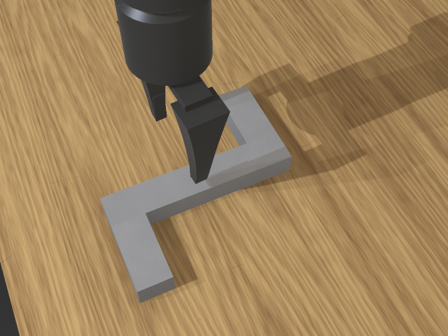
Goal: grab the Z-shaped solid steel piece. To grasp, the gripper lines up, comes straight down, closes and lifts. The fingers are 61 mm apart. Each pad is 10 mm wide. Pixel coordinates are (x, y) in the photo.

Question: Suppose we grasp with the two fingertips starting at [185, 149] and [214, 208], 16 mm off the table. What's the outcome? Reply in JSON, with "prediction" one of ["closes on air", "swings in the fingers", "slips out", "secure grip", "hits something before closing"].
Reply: {"prediction": "secure grip"}
